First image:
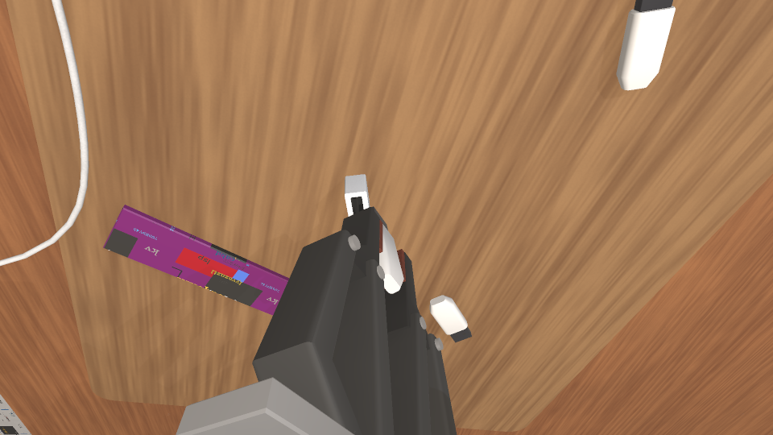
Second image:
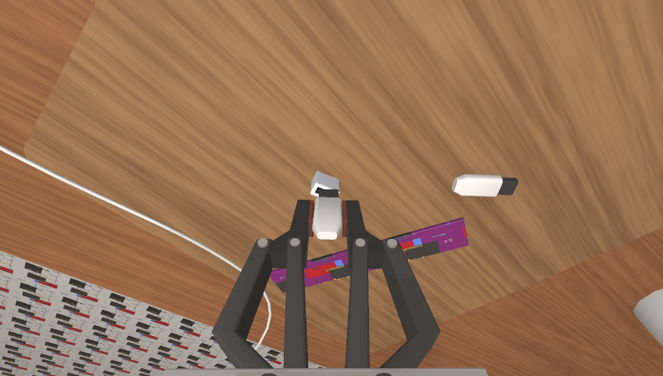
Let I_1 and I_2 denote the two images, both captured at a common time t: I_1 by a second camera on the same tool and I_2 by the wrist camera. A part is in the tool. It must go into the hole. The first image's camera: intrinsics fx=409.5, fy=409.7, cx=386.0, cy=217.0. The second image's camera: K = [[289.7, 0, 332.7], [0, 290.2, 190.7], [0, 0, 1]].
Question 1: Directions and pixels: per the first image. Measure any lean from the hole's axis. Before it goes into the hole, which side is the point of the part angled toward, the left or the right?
It's angled toward the left.
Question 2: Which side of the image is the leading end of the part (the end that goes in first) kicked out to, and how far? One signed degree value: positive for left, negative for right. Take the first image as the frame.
4°
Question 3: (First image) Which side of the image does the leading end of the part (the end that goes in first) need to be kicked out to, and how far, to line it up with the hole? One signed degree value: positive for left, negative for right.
-4°
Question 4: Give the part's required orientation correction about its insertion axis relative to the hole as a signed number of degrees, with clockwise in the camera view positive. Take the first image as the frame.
24°
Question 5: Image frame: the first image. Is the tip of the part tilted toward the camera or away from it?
away
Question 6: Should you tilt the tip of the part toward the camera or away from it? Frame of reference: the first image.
toward
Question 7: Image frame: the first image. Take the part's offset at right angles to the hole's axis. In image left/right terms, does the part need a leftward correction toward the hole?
Yes
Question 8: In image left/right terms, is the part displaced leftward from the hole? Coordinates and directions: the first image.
No
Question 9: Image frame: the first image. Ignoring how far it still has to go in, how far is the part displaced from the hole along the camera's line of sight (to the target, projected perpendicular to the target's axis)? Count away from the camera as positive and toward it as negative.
-1.2 mm
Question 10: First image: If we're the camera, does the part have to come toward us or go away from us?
away from us
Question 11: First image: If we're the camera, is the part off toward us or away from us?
toward us
